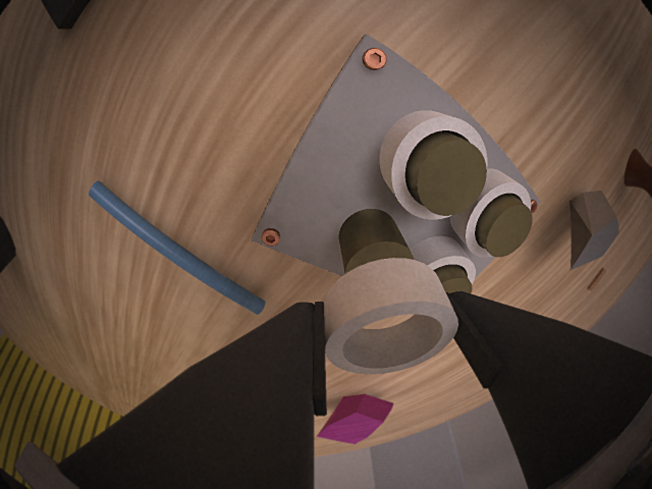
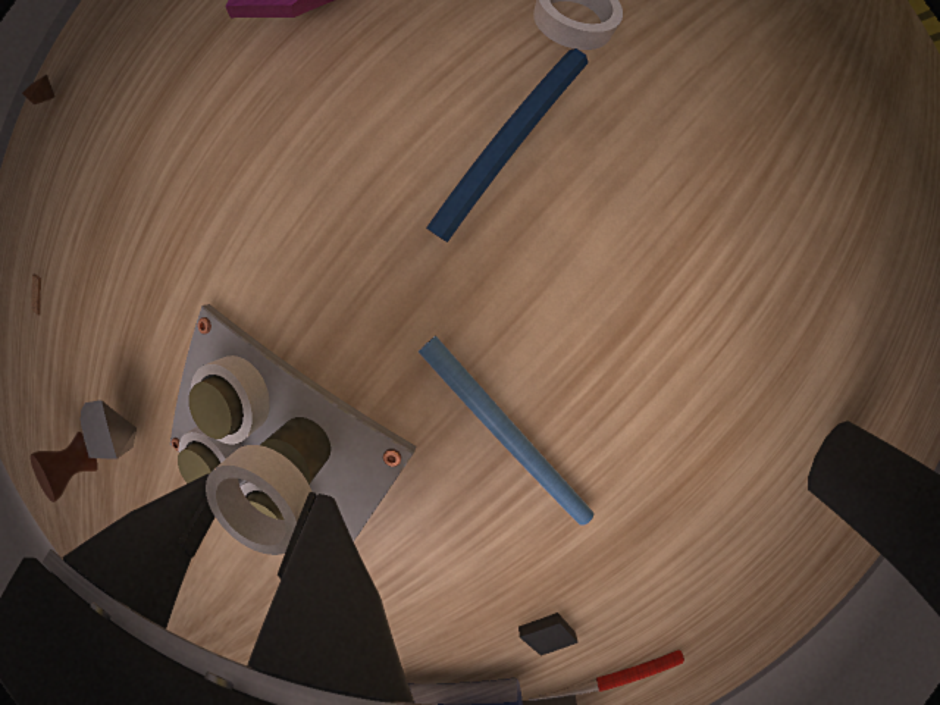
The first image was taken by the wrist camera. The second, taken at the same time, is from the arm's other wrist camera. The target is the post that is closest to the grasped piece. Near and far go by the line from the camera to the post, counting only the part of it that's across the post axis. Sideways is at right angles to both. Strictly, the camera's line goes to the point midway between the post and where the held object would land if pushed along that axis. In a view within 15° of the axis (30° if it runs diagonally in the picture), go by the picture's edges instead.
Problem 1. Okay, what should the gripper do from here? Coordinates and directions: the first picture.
Move the grasped piece 1.8 mm to the right and 0.9 mm further from the camera. Then guide it straight on.
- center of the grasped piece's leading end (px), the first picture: (383, 303)
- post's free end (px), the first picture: (380, 270)
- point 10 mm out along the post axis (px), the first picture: (389, 296)
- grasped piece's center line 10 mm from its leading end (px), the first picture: (391, 337)
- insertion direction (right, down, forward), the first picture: [-0.06, -0.59, 0.81]
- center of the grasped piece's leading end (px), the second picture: (269, 489)
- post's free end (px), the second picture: (282, 467)
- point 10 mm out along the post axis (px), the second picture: (267, 483)
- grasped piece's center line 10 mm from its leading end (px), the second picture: (253, 508)
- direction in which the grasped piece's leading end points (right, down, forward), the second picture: [-0.01, -0.22, 0.98]
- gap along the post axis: 12.3 mm
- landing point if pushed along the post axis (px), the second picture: (287, 469)
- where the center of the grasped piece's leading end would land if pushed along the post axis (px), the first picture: (374, 270)

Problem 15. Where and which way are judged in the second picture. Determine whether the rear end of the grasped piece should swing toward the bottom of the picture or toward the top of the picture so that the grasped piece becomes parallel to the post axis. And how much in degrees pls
up, 1 degree
